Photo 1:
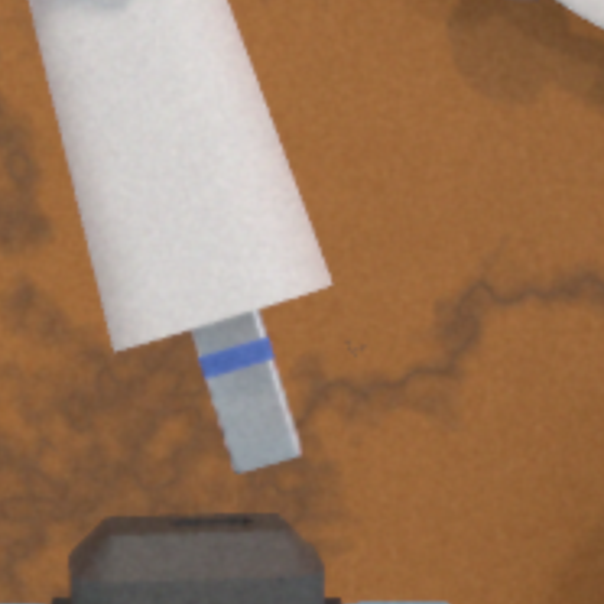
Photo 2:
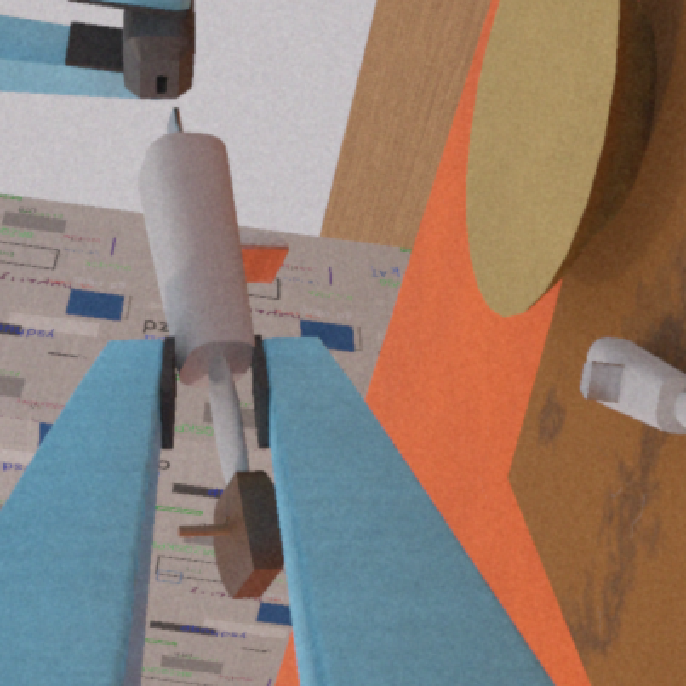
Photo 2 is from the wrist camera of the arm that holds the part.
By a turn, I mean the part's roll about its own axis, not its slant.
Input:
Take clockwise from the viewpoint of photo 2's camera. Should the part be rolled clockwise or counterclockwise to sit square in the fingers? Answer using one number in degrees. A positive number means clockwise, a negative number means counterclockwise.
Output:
-16.2
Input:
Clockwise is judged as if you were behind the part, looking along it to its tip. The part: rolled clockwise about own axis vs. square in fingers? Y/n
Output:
yes
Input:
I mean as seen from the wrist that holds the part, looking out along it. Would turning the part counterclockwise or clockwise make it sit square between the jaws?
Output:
counterclockwise
